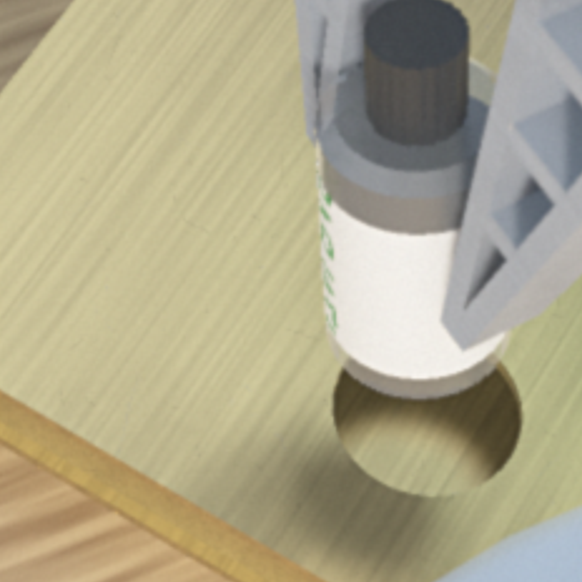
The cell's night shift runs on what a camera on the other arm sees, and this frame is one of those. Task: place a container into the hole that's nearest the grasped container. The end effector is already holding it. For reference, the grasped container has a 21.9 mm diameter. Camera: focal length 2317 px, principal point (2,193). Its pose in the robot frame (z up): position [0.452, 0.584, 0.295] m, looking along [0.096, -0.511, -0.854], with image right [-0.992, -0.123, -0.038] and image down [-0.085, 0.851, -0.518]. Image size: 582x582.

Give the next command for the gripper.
Tilt the container's upper end 8° right and 7° to the near side, pivoting on its leading end. Move the container 3.4 mm right and 3.8 mm to the far side. Then slide it straight in.
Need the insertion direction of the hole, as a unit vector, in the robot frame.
[0.00, 0.00, -1.00]
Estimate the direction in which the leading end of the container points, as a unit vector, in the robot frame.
[-0.12, 0.14, -0.98]
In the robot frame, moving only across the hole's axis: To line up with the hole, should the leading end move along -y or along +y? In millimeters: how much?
-y, 3.0 mm
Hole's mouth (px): (427,409)
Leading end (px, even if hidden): (417,333)
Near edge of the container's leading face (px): (401,392)
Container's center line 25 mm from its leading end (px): (417,201)
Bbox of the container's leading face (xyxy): [343, 275, 493, 393]
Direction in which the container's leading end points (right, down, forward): [0.14, 0.64, 0.76]
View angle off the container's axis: 36°
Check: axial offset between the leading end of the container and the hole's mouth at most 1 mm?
No
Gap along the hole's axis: 26.2 mm
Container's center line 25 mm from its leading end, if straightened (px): (443,229)
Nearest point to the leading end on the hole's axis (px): (452,314)
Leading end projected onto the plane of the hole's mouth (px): (394,427)
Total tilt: 11°
